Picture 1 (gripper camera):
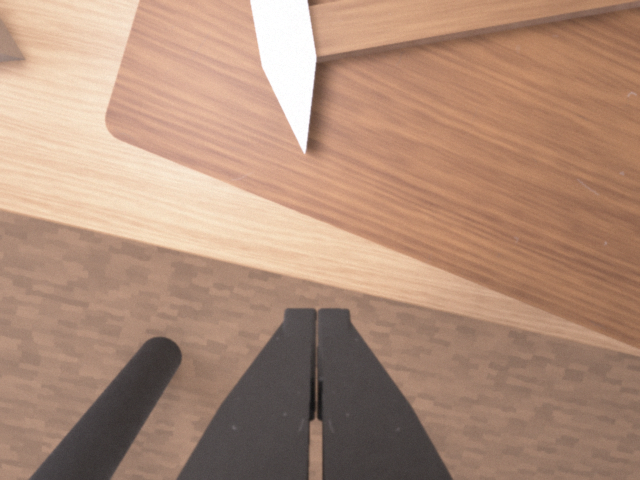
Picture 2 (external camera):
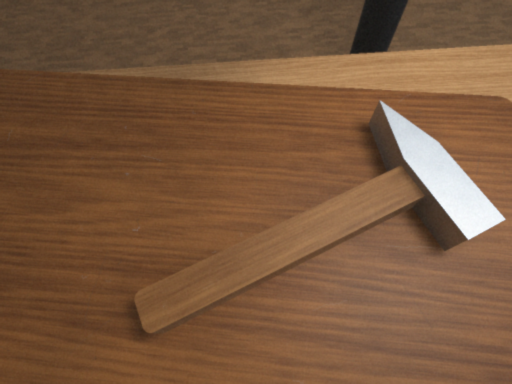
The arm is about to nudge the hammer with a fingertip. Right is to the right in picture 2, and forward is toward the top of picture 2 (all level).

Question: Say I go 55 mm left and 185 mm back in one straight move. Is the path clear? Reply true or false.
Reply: true
